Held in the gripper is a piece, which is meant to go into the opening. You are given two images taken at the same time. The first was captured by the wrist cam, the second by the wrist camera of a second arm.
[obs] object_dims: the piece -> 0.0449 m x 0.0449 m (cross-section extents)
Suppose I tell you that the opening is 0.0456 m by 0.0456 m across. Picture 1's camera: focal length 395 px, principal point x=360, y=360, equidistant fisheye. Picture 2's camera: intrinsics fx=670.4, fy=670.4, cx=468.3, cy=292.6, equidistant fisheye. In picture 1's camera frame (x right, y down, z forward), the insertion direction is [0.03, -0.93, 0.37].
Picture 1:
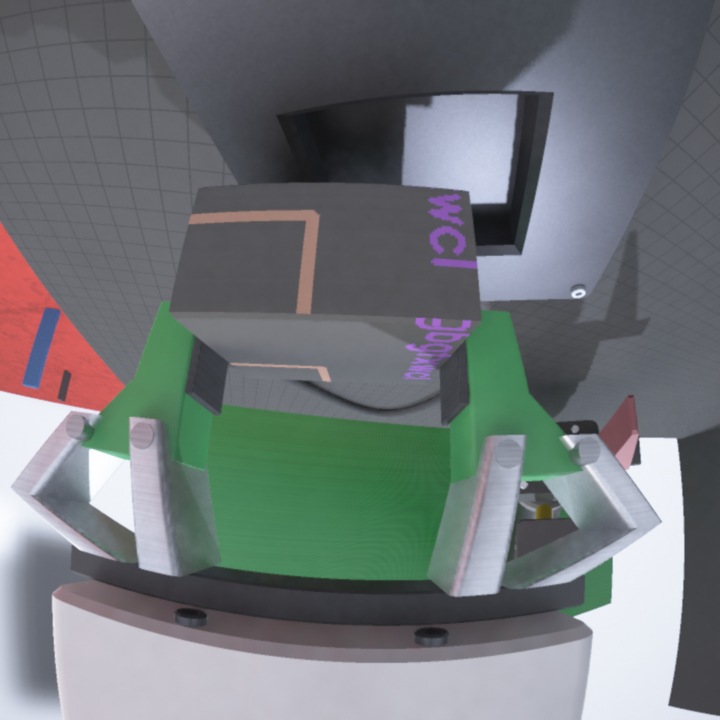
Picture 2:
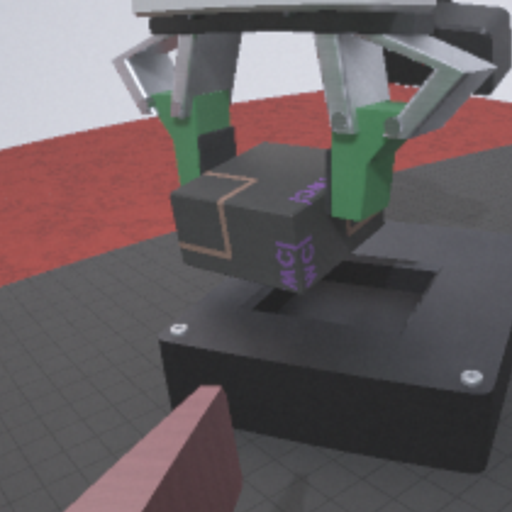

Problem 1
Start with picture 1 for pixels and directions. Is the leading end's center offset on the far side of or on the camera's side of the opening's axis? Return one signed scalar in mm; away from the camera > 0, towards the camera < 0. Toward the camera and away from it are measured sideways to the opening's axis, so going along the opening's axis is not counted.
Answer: 5.6
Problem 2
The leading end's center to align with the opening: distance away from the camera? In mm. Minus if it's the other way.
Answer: -5.6
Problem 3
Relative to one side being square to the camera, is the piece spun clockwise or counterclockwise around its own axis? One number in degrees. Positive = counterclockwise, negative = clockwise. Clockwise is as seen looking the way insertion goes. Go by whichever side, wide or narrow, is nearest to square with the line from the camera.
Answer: 5
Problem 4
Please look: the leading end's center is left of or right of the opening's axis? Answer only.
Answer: left
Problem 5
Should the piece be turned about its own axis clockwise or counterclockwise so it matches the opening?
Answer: counterclockwise
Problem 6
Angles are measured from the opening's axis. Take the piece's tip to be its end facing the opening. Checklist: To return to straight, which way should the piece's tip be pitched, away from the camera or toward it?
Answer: The tip should be pitched 8° away from the camera.
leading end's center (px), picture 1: x=336, y=248
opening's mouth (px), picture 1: x=424, y=191
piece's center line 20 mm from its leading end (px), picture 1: x=330, y=339
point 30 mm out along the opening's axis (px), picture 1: x=433, y=313
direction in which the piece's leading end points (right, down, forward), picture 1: [0.04, -0.97, 0.24]
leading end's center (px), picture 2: x=285, y=245
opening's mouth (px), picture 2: x=348, y=284
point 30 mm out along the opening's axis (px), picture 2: x=346, y=190
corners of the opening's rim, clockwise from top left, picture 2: x=247, y=306, x=309, y=251, x=437, y=266, x=398, y=328
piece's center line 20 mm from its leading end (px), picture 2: x=277, y=184
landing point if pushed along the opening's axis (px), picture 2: x=287, y=280
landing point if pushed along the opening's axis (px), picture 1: x=340, y=208
